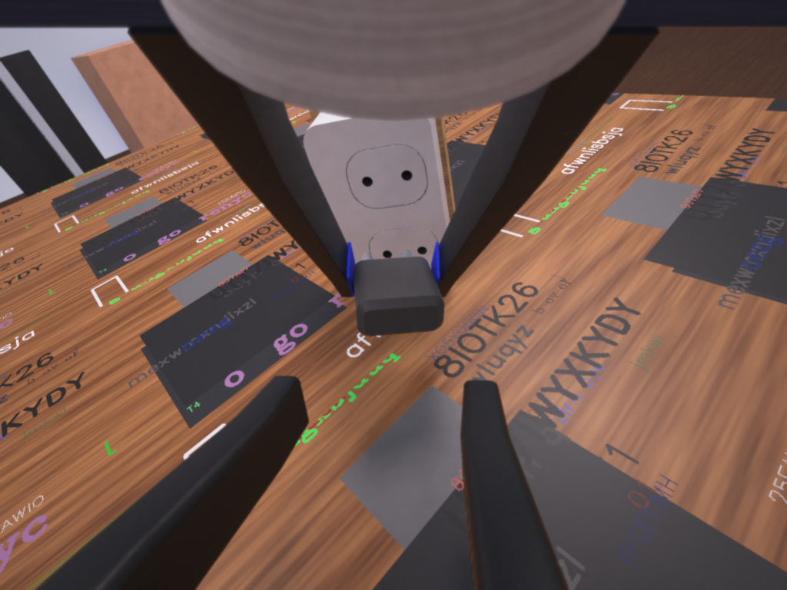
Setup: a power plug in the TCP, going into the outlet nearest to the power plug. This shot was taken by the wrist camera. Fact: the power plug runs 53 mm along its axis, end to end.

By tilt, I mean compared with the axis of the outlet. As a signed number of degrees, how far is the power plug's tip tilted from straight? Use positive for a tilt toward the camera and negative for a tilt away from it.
-11°
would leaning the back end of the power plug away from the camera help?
yes
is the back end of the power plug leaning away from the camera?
no
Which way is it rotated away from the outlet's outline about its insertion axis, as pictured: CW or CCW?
CW
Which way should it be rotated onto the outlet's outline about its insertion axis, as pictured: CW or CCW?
CCW
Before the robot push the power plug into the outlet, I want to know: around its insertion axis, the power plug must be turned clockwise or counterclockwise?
Counterclockwise
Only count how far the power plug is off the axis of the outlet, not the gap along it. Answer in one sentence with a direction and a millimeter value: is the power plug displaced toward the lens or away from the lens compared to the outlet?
It is displaced 11.3 mm toward the lens.
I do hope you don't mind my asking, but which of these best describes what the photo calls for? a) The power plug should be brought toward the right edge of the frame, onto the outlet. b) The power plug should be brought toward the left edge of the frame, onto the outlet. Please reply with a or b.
a
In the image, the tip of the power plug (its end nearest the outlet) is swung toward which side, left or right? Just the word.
left
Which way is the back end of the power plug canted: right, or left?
It's canted right.
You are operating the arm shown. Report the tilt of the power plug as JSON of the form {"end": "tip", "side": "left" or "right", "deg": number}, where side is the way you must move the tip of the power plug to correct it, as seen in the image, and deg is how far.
{"end": "tip", "side": "right", "deg": 12}
